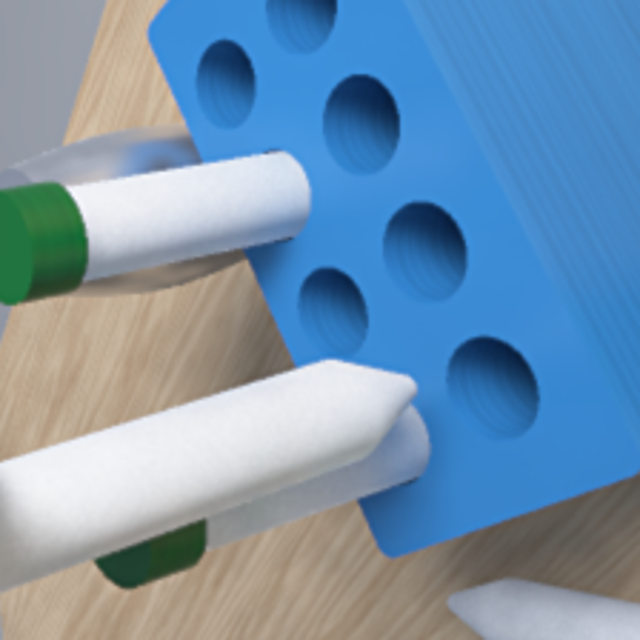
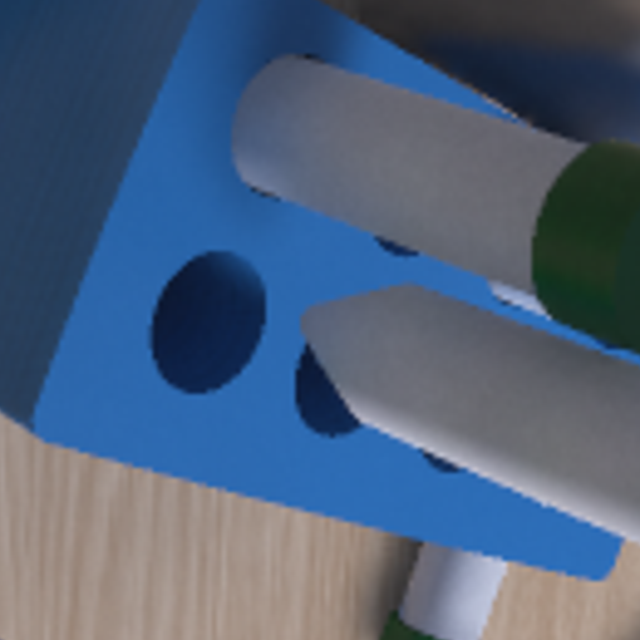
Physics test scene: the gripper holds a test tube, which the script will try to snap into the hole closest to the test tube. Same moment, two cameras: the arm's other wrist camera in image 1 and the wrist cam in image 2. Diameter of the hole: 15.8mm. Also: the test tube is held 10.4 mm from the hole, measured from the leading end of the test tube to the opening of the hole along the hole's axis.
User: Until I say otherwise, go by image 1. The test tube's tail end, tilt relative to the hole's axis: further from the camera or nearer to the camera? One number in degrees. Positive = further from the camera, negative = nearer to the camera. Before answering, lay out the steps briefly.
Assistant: If it were straight, the test tube would be seen about 44° from end-on
It's seen about 46° from end-on
Its tail end leans 46 - 44 = 2° further from the camera, so its tip points nearer to the camera
So: 2
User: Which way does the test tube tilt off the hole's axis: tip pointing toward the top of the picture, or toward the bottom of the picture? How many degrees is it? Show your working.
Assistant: Tip at (406, 387)
50 mm back along its center line: (128, 483)
If it were straight, that would be at (128, 472)
The difference has a component of 10.2 px toward the bottom of the picture
At about 7.92 px/mm, that's 10.2 / 7.92 = 1.3 mm
Its tail end leans asin(1.3 / 50) = 1° that way, so its tip points toward the top of the picture
So: Up, 1 degree
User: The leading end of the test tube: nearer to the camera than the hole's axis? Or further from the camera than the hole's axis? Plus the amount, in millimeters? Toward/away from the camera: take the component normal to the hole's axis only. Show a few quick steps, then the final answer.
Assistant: Image 1: tip at (406, 387), hole at (491, 389)
Image 2: tip at (313, 321), hole at (209, 322)
Let g be the gap along the axis, d the offset away from image 1's camera, and s the offset downward in image 1
s ≈ -3.8 mm
In image 1 it looks 10.5 mm out along the axis: 0.66 g + 0.75 d + 0.01 s = 10.5
In image 2 it looks -4.8 mm across the axis (down is positive): -1.0 d - 0.05 s = -4.8
Solving: g = 10.3 mm, d = 5.0 mm
So: Further, 5.0 mm
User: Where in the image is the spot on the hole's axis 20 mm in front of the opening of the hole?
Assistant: (393, 420)
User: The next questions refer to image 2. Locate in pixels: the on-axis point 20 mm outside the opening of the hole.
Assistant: (328, 380)
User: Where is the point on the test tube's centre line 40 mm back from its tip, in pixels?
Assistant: (592, 435)
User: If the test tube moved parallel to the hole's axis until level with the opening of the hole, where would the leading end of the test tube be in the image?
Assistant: (253, 294)
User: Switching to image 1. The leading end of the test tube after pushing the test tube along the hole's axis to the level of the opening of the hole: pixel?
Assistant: (455, 372)
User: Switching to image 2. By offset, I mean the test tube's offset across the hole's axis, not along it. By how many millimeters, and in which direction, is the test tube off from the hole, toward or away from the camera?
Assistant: 4.1 mm away from the camera
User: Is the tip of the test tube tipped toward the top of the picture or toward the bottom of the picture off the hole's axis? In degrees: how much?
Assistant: Down, 1 degree
